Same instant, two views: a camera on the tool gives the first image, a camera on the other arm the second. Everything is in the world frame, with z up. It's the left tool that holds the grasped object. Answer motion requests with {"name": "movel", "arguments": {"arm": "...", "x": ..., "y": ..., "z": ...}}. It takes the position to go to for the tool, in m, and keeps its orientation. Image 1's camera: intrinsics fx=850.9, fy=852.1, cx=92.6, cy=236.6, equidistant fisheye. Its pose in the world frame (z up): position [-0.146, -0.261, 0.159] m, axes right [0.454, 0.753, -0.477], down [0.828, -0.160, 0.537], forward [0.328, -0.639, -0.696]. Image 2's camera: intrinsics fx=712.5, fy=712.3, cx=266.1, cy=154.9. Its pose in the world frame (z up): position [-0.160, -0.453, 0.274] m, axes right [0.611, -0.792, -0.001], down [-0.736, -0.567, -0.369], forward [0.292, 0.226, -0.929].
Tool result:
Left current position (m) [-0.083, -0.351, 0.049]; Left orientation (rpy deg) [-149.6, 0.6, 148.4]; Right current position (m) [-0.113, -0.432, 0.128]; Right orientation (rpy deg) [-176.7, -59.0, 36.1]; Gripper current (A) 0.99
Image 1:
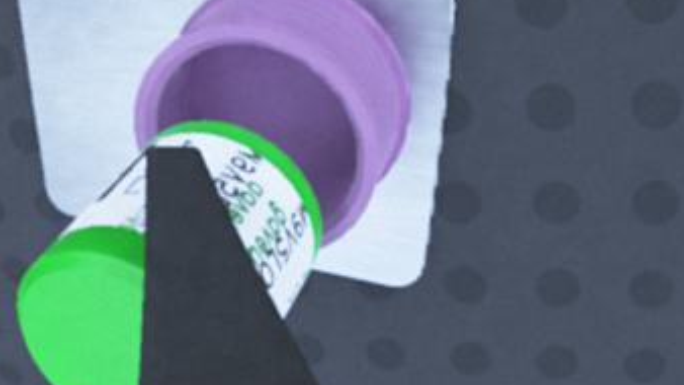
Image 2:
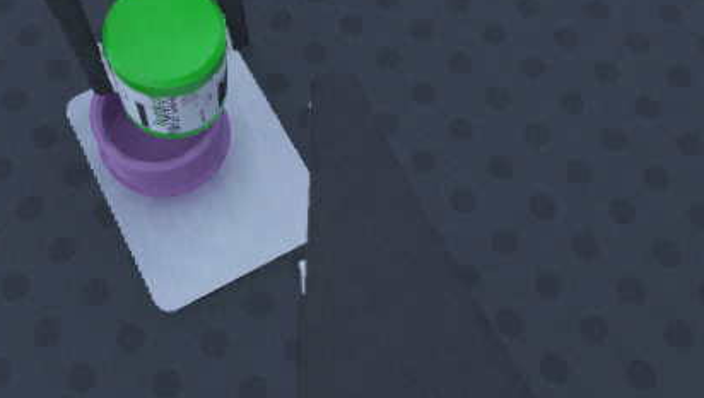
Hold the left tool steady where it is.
{"name": "movel", "arguments": {"arm": "left", "x": -0.083, "y": -0.351, "z": 0.049}}
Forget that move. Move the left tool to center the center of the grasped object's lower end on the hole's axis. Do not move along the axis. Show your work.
Now at [-0.083, -0.351, 0.049]
Move by [-0.008, 0.005, 0.000]
x: -0.083 - 0.008 = -0.091
y: -0.351 + 0.005 = -0.346
z: 0.049 + 0.000 = 0.049
Final answer: {"name": "movel", "arguments": {"arm": "left", "x": -0.091, "y": -0.346, "z": 0.049}}
